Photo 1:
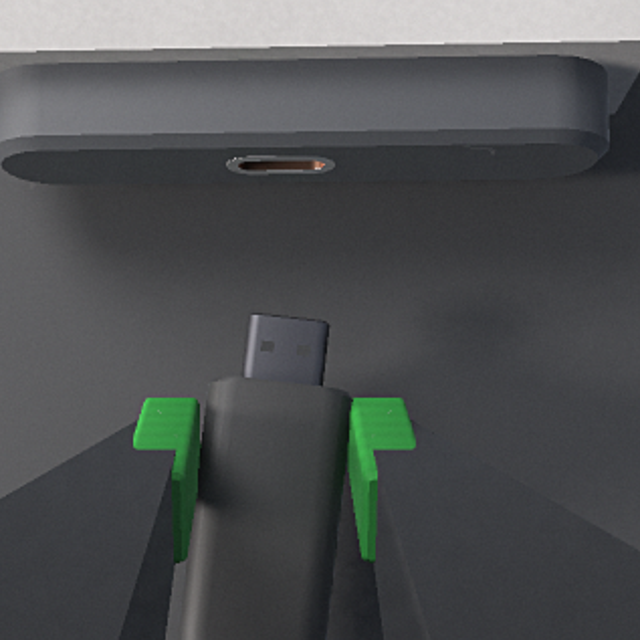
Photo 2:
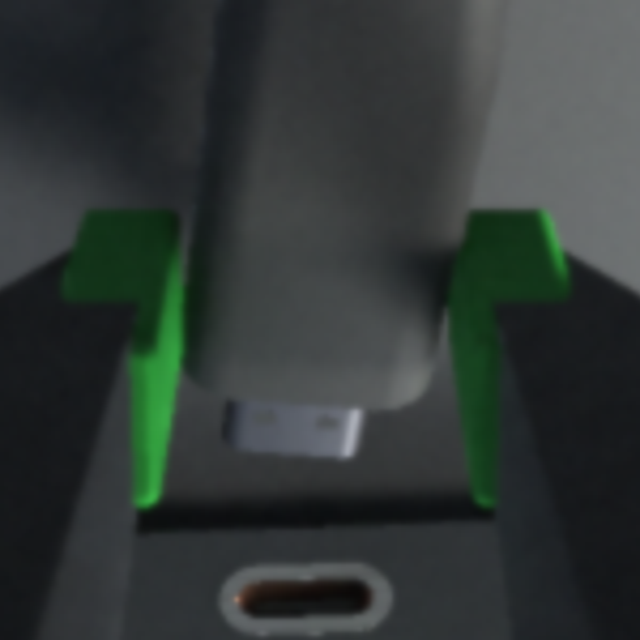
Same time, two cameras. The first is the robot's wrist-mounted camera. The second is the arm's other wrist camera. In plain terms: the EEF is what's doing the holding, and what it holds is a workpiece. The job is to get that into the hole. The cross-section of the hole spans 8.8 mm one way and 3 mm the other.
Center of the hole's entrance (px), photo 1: [280, 165]
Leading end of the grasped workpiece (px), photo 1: [289, 318]
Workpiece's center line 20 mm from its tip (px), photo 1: [266, 515]
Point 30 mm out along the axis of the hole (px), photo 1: [280, 455]
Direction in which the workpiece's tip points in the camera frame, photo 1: [0.12, -0.99, 0.12]
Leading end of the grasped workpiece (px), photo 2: [290, 440]
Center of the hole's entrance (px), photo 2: [305, 598]
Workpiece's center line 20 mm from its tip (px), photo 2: [331, 201]
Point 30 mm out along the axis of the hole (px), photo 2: [305, 278]
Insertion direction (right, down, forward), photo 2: [0.00, 0.70, 0.72]
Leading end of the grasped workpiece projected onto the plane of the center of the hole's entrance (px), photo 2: [291, 599]
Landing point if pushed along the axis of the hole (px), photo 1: [289, 164]
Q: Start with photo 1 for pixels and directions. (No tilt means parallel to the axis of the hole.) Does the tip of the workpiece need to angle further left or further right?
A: Further left
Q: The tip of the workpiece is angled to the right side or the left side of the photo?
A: It is angled to the right side.
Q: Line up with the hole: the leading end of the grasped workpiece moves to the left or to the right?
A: Left
